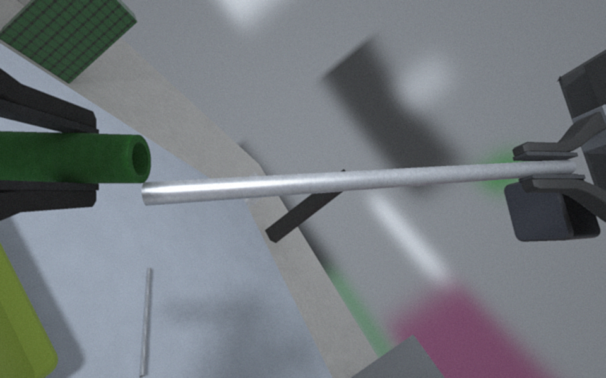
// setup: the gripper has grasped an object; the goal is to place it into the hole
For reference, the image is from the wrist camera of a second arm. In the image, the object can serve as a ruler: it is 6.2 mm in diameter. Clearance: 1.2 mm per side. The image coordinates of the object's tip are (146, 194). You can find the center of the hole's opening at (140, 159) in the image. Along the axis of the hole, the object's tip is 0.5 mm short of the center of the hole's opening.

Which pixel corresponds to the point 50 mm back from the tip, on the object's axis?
(326, 182)
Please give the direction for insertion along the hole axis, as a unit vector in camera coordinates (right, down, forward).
[-0.99, 0.00, -0.15]
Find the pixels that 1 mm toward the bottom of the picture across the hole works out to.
4.0
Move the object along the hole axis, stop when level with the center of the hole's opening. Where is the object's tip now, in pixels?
(144, 194)
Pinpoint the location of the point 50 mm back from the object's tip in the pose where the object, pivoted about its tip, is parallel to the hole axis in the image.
(332, 192)
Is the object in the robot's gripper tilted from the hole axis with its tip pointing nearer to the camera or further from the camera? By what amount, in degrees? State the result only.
Nearer, 6.2 degrees
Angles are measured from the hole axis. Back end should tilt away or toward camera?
toward
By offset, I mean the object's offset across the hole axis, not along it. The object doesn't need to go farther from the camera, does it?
No, it doesn't.
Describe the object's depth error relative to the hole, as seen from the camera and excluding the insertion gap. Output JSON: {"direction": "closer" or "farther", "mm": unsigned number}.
{"direction": "farther", "mm": 1.2}
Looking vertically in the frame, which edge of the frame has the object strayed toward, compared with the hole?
The bottom edge
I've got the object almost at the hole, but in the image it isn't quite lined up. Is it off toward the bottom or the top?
bottom
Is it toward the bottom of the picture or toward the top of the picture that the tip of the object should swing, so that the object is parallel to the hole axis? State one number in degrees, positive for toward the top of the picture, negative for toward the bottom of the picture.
+3.3
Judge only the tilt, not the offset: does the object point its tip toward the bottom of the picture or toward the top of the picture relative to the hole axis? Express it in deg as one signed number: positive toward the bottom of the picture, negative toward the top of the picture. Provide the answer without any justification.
+3.3
